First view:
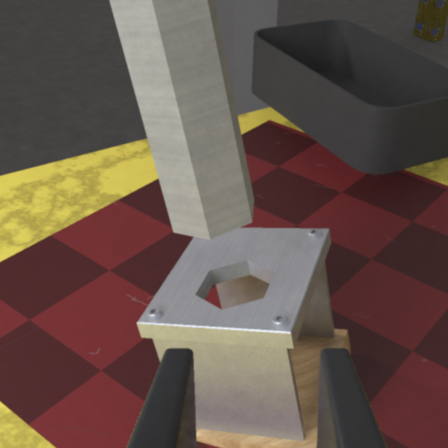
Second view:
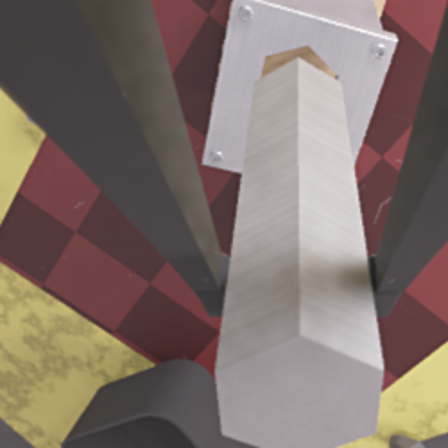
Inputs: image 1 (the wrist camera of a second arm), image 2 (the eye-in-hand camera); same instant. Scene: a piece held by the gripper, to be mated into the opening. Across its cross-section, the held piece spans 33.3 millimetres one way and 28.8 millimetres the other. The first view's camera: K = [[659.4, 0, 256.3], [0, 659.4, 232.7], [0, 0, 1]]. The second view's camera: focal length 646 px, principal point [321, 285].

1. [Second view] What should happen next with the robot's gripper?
Twist the piece 15 degrees clockwise, as seen from its rear end. Move the piece 7.3 mm to the far side. Then push it straight in.
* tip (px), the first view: [214, 215]
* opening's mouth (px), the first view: [235, 283]
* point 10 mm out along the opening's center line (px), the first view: [230, 263]
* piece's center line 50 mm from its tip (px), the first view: [184, 85]
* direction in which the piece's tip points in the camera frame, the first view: [0.17, 0.84, 0.51]
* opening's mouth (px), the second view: [296, 87]
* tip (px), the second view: [297, 106]
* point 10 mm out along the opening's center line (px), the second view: [296, 96]
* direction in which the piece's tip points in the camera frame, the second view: [-0.03, -0.62, 0.79]
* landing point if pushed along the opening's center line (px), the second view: [298, 68]
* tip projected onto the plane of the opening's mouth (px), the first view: [233, 294]
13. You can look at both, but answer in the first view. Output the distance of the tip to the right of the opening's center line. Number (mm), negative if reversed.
-1.9
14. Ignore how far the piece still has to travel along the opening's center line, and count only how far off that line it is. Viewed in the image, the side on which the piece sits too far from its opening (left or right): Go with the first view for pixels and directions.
Left
